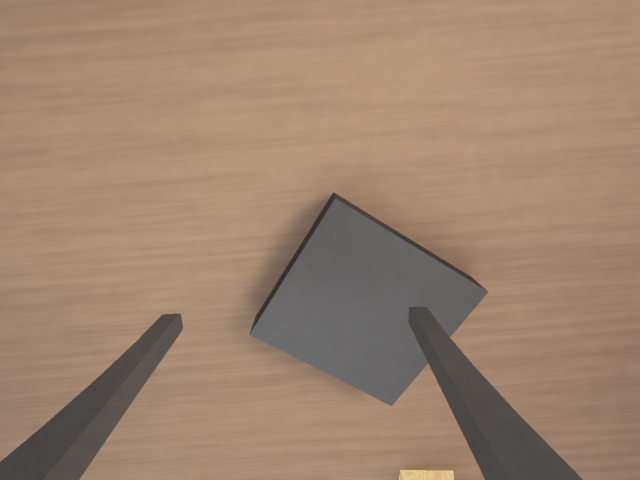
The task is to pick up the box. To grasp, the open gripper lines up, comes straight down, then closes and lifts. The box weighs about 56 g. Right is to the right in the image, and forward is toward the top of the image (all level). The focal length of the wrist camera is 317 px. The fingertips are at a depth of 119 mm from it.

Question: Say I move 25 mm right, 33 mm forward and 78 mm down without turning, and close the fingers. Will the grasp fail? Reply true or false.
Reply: true
